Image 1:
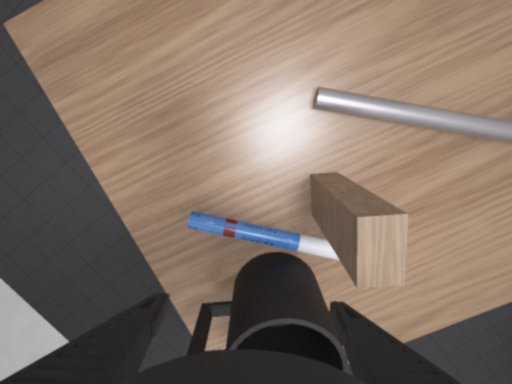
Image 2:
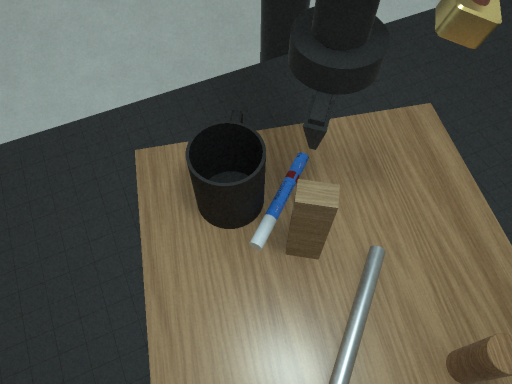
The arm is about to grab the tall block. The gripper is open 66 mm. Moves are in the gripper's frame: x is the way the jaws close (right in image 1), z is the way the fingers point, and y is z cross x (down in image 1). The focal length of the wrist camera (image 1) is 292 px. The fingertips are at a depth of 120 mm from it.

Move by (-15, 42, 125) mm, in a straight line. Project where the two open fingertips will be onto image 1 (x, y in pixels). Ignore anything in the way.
(193, 256) and (270, 260)

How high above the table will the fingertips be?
26 mm

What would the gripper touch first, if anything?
The mug
